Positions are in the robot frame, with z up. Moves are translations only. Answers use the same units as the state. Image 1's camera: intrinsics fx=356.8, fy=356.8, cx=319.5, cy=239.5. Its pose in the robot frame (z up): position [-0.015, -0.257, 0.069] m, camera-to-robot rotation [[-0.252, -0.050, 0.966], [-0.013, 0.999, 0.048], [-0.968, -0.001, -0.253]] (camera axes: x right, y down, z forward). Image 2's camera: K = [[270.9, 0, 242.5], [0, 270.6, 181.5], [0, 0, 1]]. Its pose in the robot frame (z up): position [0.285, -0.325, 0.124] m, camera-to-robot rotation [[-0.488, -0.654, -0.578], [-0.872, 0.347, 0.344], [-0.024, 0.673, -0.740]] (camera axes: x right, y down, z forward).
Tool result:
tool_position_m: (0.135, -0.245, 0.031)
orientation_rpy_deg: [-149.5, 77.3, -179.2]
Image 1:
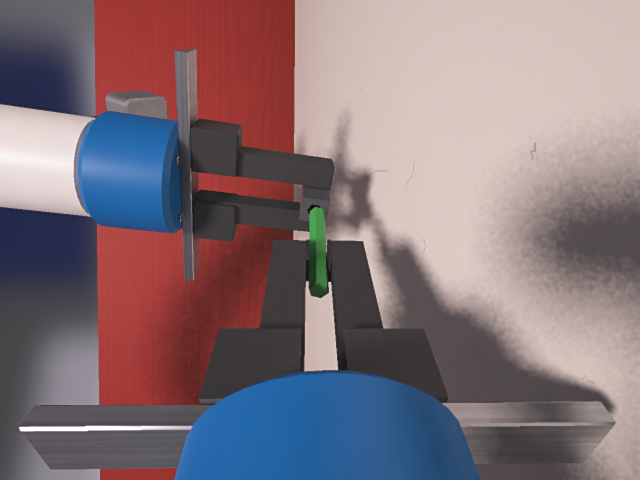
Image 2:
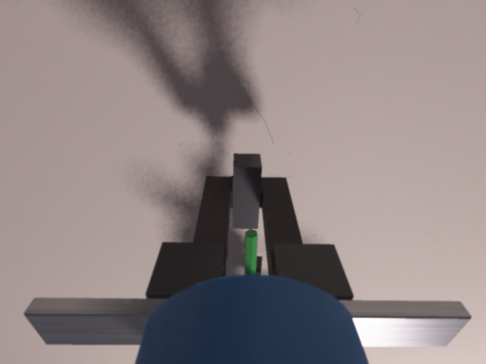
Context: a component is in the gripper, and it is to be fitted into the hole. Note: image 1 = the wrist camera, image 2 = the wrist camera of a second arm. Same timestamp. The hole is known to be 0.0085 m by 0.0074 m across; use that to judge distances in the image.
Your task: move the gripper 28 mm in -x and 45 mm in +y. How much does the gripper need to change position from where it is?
(-0.028, 0.045, 0.000)
